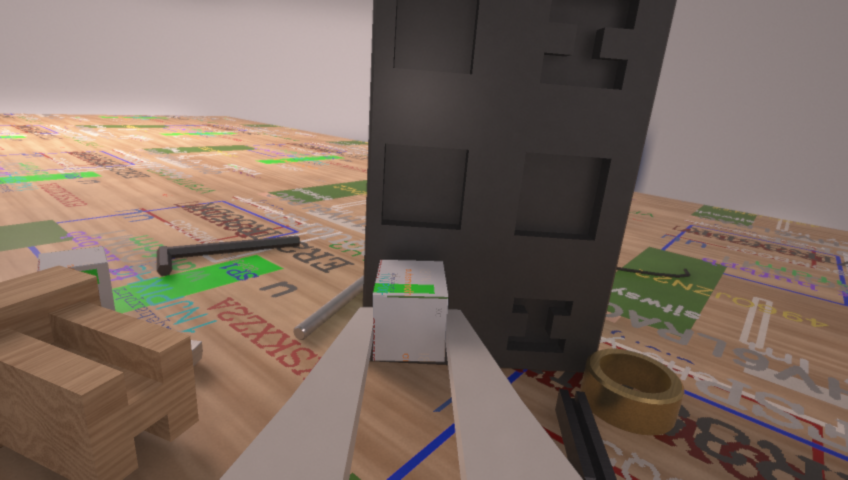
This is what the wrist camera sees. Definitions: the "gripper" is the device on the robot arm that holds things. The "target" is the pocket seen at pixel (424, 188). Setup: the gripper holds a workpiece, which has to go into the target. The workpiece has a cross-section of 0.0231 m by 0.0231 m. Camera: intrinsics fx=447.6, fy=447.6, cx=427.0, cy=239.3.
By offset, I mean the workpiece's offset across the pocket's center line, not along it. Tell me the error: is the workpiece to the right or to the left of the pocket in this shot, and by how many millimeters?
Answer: To the left, 5.1 millimeters
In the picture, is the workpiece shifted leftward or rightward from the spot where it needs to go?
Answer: It's shifted leftward.
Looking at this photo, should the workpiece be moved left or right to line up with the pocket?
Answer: It should be moved right.
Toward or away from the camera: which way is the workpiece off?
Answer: Away from the camera
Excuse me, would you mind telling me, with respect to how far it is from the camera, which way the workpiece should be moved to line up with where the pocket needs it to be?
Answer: Nearer the camera
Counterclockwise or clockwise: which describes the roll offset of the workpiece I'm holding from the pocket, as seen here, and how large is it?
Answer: Counterclockwise, 2°.
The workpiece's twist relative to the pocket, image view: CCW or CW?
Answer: CCW
